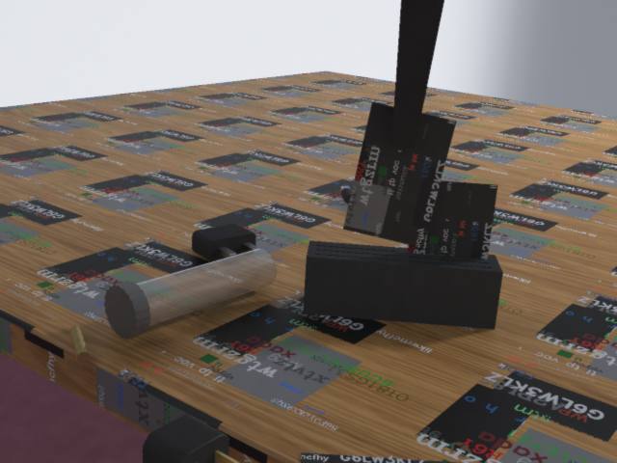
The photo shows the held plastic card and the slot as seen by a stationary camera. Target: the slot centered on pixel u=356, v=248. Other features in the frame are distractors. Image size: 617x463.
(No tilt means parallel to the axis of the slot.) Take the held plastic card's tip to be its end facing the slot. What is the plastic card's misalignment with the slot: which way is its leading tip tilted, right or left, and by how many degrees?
Left, 8 degrees
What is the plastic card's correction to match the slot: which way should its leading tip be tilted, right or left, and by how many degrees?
Right, 8 degrees
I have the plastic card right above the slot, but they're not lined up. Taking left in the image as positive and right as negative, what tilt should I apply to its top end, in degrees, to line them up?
8°
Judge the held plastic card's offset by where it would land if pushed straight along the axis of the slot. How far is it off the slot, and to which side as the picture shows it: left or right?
16.8 mm to the right
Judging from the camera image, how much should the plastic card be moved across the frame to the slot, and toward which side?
16.8 mm toward the left
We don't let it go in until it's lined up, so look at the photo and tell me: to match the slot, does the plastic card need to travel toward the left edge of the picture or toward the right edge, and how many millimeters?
Toward the left edge, 16.8 mm
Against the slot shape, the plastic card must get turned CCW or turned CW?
CCW
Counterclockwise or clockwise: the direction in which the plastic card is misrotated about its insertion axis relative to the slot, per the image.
clockwise
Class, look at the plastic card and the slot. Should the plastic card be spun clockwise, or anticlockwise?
anticlockwise
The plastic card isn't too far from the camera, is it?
No, it isn't.
